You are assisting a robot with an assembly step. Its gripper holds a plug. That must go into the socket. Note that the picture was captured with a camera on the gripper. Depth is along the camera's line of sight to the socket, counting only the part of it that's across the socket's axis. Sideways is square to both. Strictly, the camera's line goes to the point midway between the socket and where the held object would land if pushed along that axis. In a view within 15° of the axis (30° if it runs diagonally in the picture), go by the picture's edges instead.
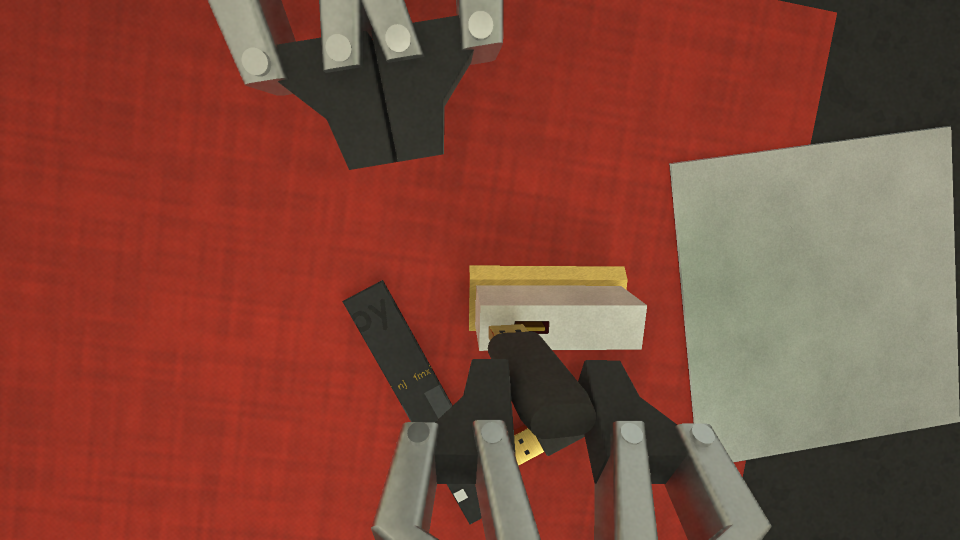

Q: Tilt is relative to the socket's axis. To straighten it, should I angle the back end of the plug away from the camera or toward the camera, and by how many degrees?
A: Toward the camera, 2.7 degrees
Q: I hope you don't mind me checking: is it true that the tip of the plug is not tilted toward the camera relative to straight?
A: No
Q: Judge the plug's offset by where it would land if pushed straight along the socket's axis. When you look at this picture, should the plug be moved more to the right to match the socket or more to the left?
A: right
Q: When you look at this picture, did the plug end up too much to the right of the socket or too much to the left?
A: left
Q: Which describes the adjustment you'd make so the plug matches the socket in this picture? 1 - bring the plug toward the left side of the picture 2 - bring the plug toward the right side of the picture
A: 2
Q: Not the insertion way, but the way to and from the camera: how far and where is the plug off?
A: 3.6 mm too close to the camera
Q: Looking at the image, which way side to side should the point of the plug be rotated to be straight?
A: Right
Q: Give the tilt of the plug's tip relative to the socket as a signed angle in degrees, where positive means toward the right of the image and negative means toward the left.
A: -6.4°
